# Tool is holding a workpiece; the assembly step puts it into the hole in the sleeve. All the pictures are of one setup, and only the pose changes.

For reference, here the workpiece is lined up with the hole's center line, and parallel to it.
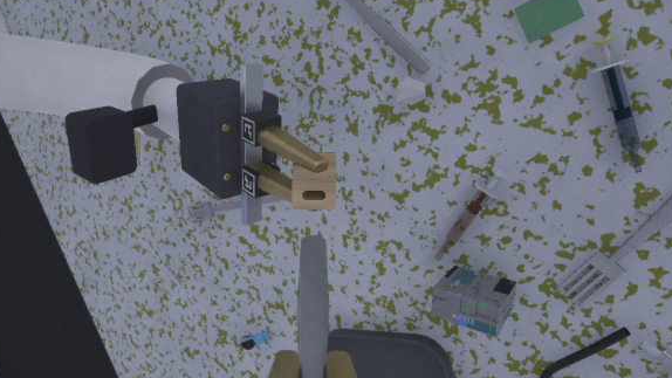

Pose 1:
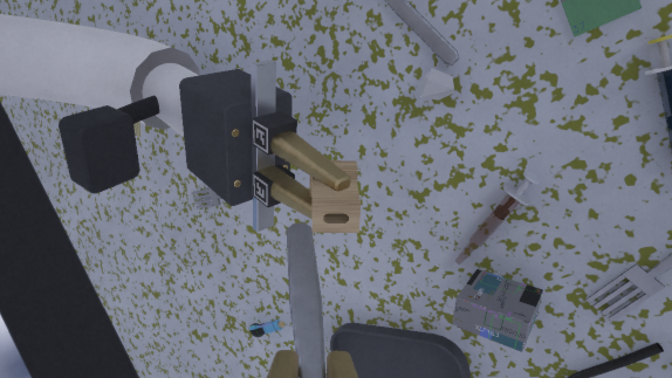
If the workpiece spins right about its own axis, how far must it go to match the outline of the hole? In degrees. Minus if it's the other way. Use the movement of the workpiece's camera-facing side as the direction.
5

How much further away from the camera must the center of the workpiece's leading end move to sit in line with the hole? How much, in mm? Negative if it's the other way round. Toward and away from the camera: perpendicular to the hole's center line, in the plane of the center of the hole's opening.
10.9

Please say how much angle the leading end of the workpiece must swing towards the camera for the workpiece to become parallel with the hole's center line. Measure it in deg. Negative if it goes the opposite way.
1

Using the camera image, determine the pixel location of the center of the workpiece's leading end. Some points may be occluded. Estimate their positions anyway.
(298, 225)

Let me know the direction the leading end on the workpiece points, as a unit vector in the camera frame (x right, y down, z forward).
[-0.05, -0.44, 0.90]

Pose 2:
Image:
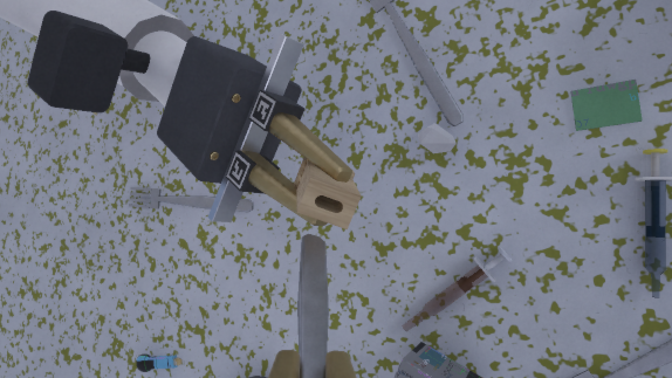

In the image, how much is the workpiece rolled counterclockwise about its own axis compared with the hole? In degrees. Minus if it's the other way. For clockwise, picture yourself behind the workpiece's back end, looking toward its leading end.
3

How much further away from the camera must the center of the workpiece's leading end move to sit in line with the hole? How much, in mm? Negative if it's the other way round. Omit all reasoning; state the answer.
-13.7

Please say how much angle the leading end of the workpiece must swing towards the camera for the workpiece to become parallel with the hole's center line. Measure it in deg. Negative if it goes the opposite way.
-6

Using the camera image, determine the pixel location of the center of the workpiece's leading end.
(313, 237)

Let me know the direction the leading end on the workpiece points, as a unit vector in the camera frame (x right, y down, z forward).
[0.03, -0.37, 0.93]

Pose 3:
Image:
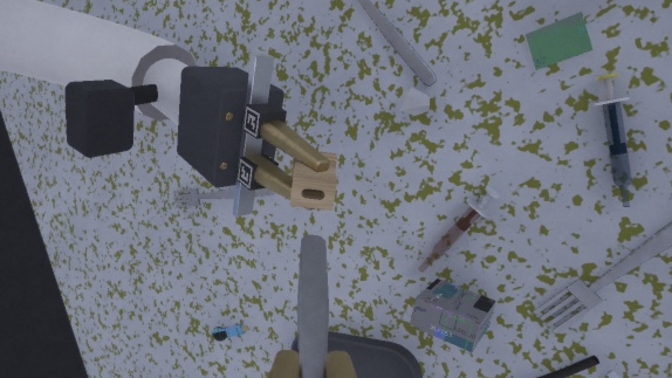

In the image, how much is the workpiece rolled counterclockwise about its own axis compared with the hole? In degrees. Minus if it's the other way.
0

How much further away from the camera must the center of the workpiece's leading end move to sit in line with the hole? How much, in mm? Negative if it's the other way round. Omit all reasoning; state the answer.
-0.7

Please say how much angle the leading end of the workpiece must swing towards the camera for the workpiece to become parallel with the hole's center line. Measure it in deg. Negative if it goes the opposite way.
0

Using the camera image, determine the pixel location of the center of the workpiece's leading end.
(313, 237)

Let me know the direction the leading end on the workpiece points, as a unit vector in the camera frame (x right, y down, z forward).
[0.03, -0.37, 0.93]

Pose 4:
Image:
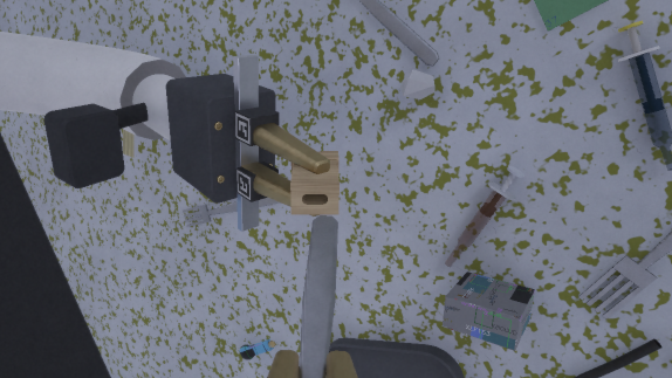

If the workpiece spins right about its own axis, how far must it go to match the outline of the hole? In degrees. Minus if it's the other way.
-1

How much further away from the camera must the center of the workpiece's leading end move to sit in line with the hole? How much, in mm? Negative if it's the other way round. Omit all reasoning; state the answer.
2.4

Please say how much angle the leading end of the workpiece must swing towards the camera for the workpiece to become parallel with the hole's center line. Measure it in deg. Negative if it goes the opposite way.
-7

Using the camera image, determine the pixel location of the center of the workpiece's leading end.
(325, 217)

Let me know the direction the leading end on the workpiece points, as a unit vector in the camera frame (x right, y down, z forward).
[0.09, -0.48, 0.87]

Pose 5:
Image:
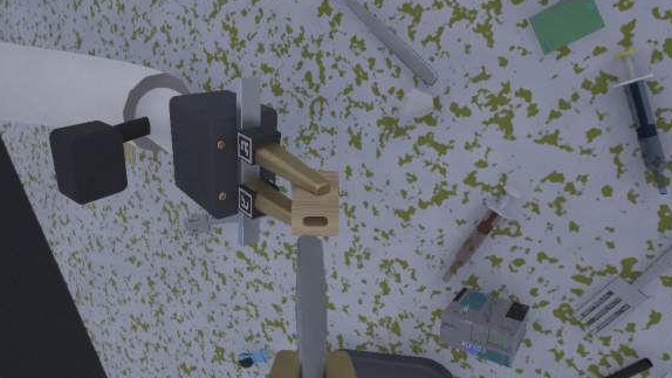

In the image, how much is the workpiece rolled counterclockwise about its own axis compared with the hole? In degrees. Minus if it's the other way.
-9

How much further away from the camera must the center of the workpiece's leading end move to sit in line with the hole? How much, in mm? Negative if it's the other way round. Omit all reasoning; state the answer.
4.9

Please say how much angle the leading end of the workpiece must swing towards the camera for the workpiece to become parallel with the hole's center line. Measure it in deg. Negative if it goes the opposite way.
0

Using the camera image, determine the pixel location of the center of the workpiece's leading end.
(309, 237)

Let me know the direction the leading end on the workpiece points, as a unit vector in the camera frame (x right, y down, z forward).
[0.01, -0.37, 0.93]

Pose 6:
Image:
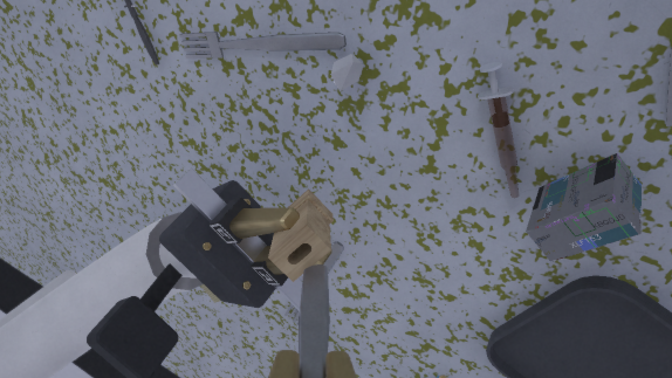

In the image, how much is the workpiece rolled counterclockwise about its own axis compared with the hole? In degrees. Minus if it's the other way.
-31

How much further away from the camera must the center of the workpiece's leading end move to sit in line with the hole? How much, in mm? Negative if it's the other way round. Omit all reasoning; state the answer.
-6.0

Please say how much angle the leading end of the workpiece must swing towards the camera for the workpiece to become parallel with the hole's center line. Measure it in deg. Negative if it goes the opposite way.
5

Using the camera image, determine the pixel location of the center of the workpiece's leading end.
(315, 267)

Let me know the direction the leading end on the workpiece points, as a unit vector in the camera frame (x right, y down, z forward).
[0.04, -0.19, 0.98]

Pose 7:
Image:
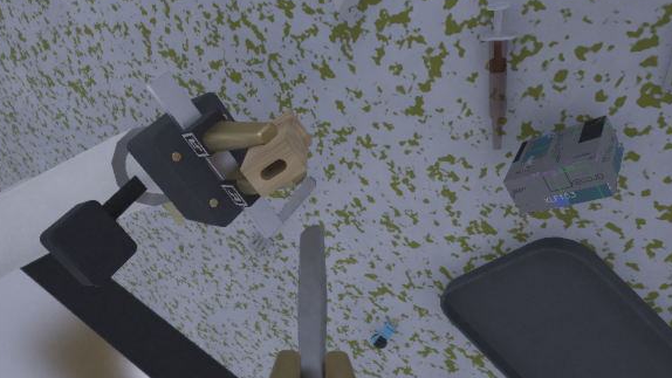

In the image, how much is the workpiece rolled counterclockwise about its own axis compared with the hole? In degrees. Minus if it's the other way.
-9

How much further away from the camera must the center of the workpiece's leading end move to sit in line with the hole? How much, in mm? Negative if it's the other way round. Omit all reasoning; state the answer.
-23.2

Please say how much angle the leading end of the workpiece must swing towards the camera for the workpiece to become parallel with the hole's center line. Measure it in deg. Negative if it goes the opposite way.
-2

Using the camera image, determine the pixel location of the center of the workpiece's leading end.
(311, 228)

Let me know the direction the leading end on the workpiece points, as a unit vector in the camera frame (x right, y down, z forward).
[0.02, -0.42, 0.91]
